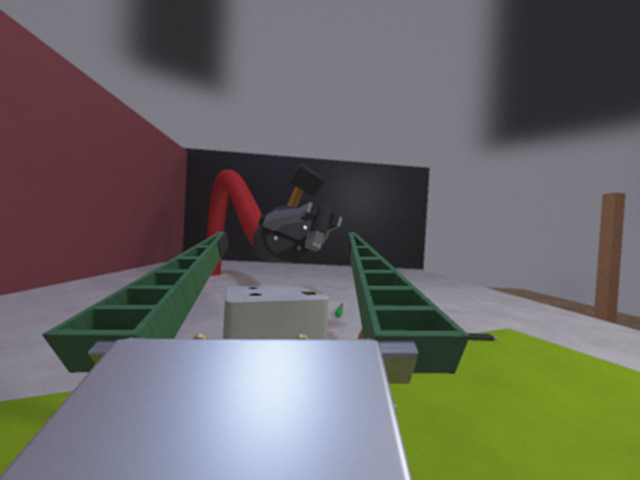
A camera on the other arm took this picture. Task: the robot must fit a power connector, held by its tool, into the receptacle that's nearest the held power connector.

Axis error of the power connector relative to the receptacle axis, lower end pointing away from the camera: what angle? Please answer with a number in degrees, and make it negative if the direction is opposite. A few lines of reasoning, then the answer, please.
If it were straight, the power connector would be seen about 87° from end-on
It's seen about 105° from end-on
Its top leans 105 - 87 = 18° away from the camera, so its lower end points towards the camera
So: -18
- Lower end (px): (313, 248)
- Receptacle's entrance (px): (309, 293)
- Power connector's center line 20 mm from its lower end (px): (318, 229)
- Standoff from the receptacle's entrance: 43.2 mm
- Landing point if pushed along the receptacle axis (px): (310, 292)
